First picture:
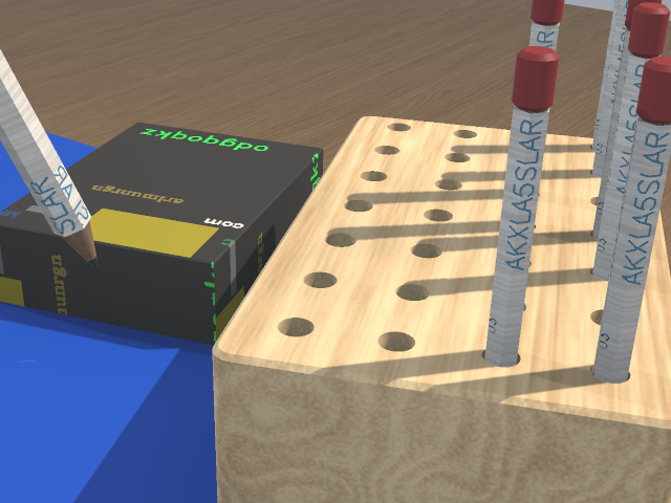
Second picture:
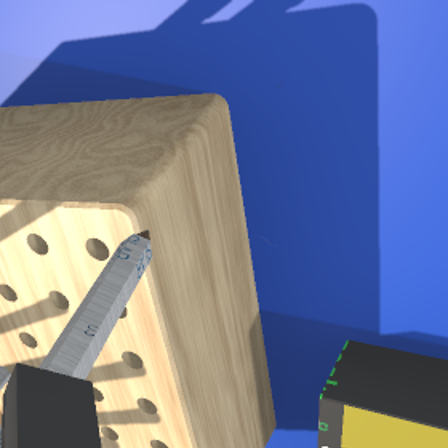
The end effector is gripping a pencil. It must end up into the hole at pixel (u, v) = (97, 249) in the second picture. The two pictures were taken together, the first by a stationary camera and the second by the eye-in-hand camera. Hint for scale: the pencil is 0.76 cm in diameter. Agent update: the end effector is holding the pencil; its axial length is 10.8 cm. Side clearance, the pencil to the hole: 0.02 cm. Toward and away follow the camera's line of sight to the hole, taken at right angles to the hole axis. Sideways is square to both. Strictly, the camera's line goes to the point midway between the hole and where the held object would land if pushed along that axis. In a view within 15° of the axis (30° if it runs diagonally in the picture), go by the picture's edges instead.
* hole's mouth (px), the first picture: (295, 327)
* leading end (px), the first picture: (96, 267)
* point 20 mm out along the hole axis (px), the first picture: (296, 245)
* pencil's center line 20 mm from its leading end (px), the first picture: (49, 184)
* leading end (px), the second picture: (147, 231)
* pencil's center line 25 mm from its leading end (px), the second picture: (119, 278)
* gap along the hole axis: 21.8 mm
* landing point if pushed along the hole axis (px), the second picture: (188, 179)
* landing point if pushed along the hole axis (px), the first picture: (105, 361)
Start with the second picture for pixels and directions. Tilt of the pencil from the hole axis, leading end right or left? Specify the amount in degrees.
left, 3°
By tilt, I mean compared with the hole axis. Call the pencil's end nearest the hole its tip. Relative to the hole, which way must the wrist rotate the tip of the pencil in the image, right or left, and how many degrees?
Right, 3 degrees
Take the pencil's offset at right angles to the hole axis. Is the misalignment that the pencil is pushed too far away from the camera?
No
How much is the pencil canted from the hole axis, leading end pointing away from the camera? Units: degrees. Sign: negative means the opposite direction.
20
